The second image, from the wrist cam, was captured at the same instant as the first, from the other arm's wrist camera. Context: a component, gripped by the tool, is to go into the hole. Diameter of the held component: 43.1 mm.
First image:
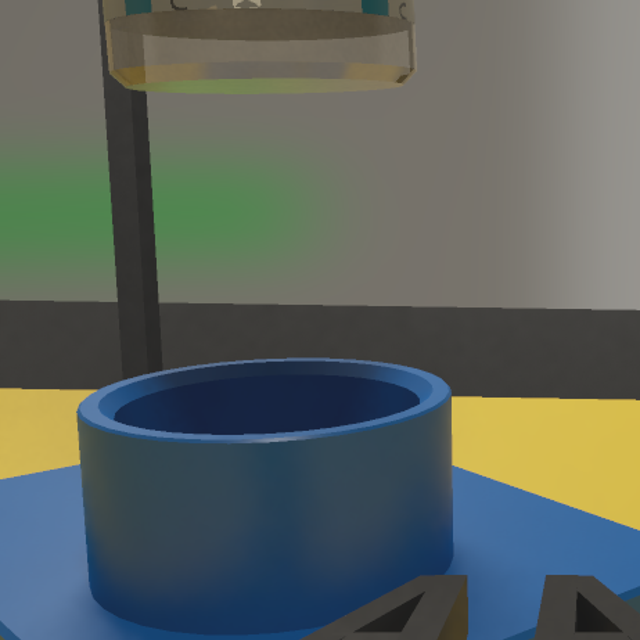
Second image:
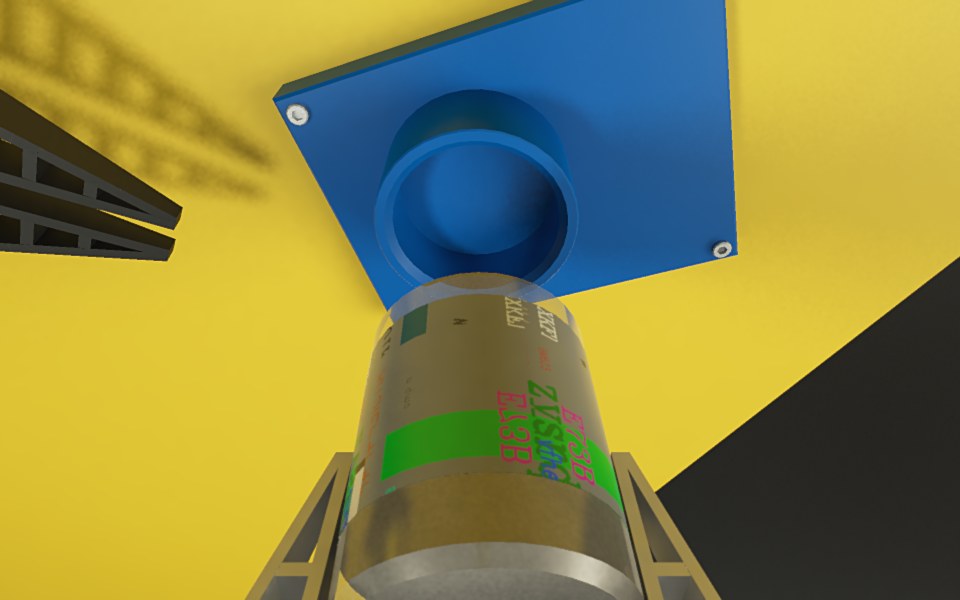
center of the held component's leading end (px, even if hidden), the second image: [478, 351]
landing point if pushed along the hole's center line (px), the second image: [479, 232]
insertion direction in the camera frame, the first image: [-0.01, 0.98, 0.18]
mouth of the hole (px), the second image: [476, 227]
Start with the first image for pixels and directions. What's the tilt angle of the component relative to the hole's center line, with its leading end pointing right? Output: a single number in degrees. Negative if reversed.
2
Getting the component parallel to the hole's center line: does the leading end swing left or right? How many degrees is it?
2° left
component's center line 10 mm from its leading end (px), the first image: [264, 16]
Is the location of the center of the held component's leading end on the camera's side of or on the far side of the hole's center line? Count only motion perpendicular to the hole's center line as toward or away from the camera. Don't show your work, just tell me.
far side
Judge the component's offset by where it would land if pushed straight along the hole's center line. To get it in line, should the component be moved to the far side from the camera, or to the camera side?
To the camera side, 1.2 mm.
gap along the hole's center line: 45.7 mm
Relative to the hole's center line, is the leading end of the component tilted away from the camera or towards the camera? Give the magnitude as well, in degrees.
1° towards
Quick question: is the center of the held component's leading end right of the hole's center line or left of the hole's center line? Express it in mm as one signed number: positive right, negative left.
1.4
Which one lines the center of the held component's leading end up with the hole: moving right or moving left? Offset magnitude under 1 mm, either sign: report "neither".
left
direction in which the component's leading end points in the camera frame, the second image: [-0.03, -0.62, 0.79]
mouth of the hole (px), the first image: [271, 392]
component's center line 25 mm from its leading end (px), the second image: [480, 448]
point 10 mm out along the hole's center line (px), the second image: [475, 248]
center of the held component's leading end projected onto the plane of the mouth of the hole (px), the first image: [281, 390]
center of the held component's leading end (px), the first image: [269, 86]
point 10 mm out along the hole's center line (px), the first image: [269, 328]
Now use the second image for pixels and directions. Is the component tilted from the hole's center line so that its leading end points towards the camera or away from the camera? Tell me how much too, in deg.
1° away
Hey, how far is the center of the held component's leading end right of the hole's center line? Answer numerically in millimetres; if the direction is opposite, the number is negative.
1.0
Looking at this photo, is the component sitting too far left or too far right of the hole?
It's sitting too far right.
